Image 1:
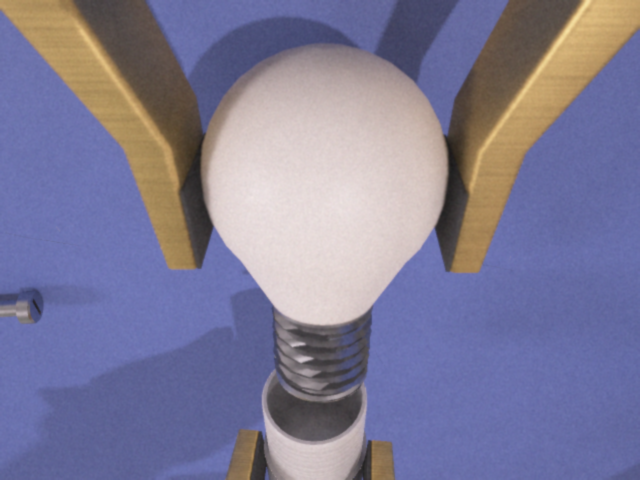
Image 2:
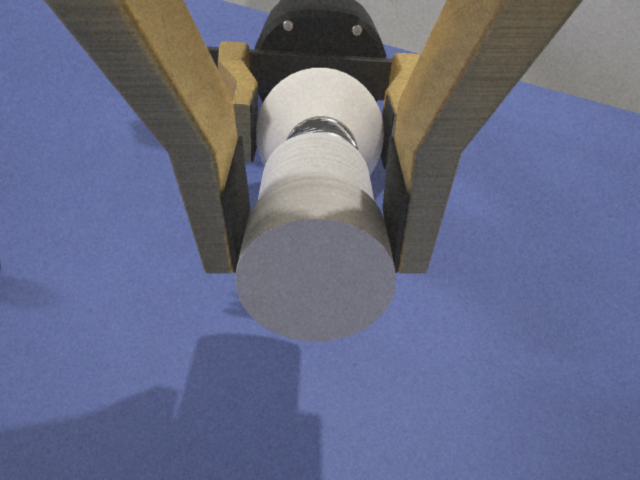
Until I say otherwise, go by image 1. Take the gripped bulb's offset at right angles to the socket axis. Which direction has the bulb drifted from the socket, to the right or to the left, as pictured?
It has drifted to the right.
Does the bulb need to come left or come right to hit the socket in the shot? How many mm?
Left, 2 mm
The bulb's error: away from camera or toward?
Away from the camera.
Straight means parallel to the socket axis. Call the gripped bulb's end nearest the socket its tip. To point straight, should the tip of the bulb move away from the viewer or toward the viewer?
away
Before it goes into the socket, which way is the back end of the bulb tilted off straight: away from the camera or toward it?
The back end is tilted 12° away from the camera.
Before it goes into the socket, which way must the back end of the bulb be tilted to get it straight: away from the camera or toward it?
The back end must be tilted 12° toward the camera.
